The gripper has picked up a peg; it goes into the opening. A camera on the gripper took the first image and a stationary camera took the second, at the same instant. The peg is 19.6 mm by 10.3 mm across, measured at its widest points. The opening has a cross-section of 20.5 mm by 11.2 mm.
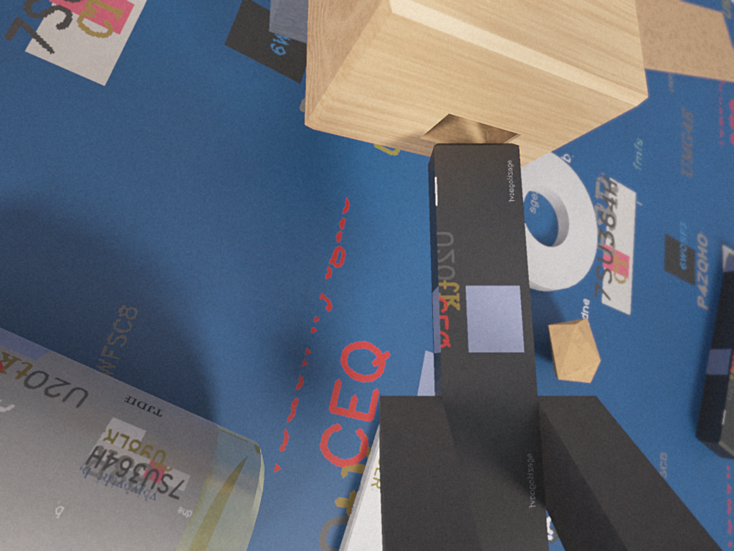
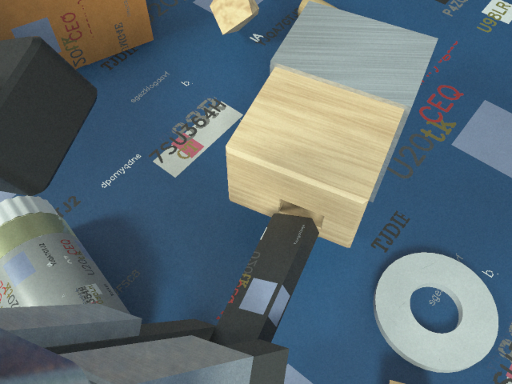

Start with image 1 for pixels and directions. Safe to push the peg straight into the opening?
Not yet. Roll the peg 25.3 degrees clockwise, as seen from its rear end. Then guide it straight in.
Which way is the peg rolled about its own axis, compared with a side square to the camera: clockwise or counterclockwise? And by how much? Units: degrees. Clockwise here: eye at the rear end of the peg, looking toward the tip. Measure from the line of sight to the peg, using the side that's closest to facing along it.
14.5 degrees clockwise
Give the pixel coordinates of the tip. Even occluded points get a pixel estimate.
(471, 151)
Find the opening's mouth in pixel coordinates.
(470, 136)
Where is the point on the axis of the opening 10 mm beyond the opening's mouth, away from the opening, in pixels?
(472, 174)
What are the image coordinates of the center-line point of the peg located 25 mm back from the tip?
(476, 251)
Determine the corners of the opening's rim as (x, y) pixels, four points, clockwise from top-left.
(422, 137), (449, 115), (518, 135), (487, 154)
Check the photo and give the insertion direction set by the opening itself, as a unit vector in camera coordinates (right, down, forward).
[0.00, -0.98, 0.19]
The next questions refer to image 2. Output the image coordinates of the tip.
(297, 220)
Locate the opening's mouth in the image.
(300, 214)
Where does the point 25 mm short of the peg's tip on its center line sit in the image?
(275, 267)
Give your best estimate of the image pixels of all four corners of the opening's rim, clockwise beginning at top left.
(280, 199), (323, 216), (320, 228), (279, 212)
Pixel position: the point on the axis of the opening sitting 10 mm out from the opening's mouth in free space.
(292, 231)
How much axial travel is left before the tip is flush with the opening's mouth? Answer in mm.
3.9 mm
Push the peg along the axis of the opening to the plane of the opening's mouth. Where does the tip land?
(300, 214)
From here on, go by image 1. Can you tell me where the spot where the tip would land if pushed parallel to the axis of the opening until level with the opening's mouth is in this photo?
(470, 136)
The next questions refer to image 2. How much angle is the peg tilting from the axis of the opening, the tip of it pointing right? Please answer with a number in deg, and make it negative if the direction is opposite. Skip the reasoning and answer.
0.0
